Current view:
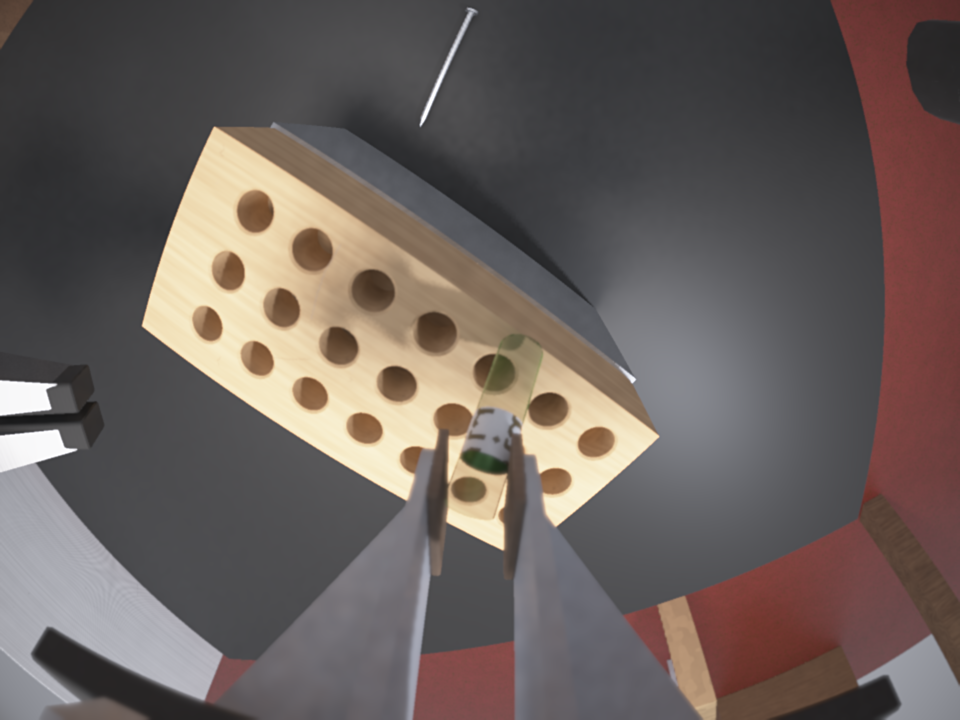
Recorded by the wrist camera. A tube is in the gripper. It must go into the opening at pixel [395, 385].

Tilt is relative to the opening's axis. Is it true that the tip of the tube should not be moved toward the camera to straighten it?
Yes

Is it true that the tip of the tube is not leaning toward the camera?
No

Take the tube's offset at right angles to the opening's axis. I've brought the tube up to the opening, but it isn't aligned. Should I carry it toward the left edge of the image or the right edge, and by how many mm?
The left edge, 28.6 mm

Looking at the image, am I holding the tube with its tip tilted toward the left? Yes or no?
No

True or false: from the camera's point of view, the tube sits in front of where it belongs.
True

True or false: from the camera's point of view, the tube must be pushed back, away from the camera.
True

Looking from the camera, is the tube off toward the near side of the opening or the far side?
Near side
